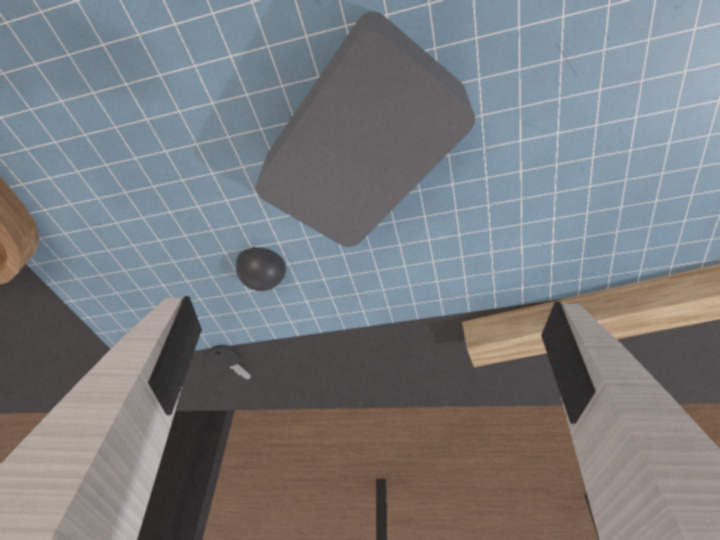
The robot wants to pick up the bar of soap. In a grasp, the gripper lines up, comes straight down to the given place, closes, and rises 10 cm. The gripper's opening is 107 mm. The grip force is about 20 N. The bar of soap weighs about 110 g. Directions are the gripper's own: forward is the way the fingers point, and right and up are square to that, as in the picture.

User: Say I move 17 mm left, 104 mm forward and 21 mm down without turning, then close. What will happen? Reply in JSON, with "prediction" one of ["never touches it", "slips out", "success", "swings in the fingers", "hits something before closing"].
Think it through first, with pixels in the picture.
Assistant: Open fingertips: [231, 186] and [444, 188]
Their height above the table: 8 mm
Way in: clear.
The fingers overlap it by 18 mm from their tips.
Width at the pads: 69 mm
Once gripped, the pads press on it about 25° from head-on.
Weight: about 110 g
Center of mass: [359, 143], 29 mm horizontally from the middle of where it's gripped
The pads can hold that.
Answer: {"prediction": "success"}
